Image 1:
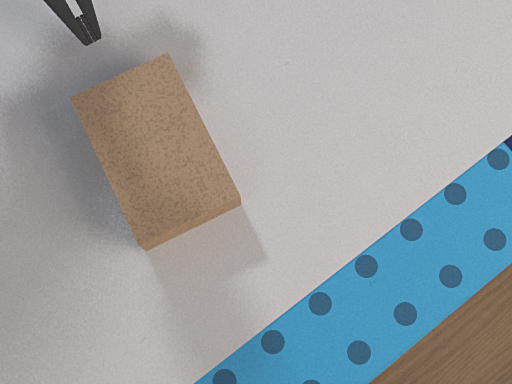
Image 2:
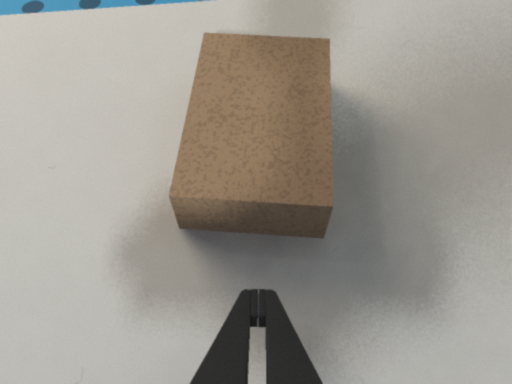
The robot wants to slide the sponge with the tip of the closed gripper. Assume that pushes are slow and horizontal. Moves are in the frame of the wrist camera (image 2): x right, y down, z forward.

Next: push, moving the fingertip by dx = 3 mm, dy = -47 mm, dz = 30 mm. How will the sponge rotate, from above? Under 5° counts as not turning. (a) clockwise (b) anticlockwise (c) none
c

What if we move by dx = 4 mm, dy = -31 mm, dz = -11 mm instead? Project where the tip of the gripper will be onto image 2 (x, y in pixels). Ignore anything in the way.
(270, 204)

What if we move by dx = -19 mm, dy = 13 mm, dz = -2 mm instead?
(202, 334)
